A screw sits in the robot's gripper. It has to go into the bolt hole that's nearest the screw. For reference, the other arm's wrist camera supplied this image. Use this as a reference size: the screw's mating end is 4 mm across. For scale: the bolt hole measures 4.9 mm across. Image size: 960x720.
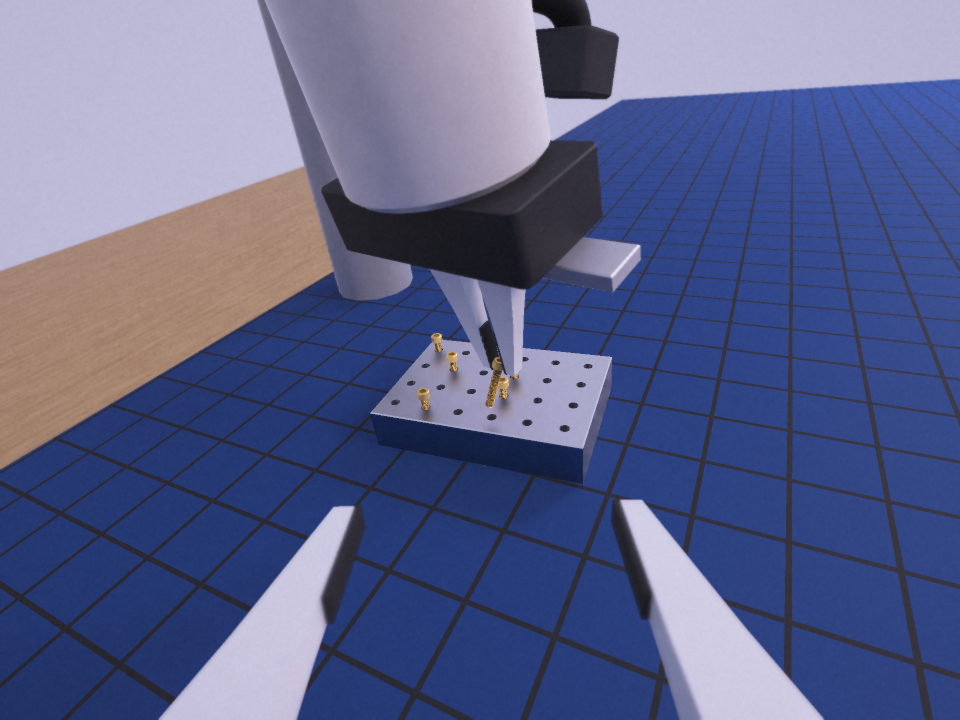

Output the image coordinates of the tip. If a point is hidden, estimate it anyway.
(489, 405)

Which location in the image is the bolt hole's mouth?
(491, 417)

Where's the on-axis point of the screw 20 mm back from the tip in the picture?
(498, 369)

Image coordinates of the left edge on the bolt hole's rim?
(486, 417)

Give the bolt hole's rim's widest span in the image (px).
10 px

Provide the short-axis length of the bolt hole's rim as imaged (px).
6 px

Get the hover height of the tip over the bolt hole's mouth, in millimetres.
8 mm

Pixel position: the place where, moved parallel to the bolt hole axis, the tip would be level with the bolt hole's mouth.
(490, 418)

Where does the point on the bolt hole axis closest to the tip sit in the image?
(490, 404)

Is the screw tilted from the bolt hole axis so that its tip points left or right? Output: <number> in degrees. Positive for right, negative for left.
-17

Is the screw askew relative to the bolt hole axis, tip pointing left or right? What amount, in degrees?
left, 17°

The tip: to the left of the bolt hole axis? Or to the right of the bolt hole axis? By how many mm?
0 mm

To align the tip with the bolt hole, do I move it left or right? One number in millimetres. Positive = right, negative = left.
0
